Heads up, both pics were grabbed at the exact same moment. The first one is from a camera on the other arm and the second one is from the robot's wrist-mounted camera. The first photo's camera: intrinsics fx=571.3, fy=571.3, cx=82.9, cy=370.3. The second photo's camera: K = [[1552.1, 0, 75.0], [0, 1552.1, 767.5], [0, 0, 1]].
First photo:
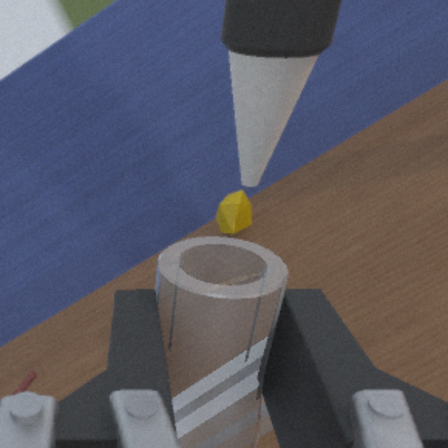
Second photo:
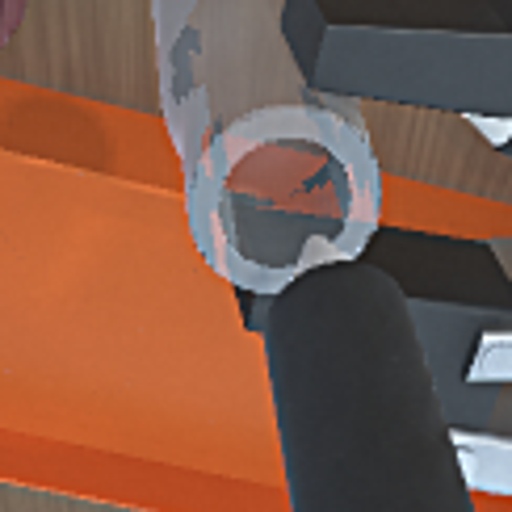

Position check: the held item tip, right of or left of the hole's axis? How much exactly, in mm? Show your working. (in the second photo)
Leading end at [316, 246], hole at [284, 204]
Gap along the axis ≈ 14.2 mm
Pushed straight in, it lands at [302, 191]
Its miss has a component of 20.4 px right
Scale that way ≈ 9.19 px/mm
Offset = 20.4 / 9.19 = 2.2 mm
So: Right, 2.2 mm
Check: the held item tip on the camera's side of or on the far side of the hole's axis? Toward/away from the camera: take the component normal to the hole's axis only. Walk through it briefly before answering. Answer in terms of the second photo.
The second photo: leading end at [316, 246], hole at [284, 204]
The first photo: leading end at [249, 183], hole at [222, 263]
Let g be the gap along the axis, d the offset away from the second photo's camera, and s the offset to the right in the second photo
s ≈ 2.2 mm
In the second photo it looks 4.8 mm out along the axis: 0.4 g + 0.92 d - 0.01 s = 4.8
In the first photo it looks 12.2 mm out along the axis: 0.89 g - 0.3 d - 0.33 s = 12.2
Solving: g = 14.2 mm, d = -0.9 mm
So: Camera's side
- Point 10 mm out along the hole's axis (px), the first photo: [231, 206]
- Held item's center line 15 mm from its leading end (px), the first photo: [269, 74]
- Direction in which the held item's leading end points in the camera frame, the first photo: [0.00, 0.79, 0.62]
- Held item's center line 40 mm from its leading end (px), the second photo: [364, 445]
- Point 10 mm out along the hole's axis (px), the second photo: [293, 242]
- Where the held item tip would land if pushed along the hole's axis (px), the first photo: [234, 267]
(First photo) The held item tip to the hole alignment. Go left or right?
Left
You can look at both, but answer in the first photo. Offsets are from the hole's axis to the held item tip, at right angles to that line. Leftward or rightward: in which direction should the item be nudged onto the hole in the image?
Leftward
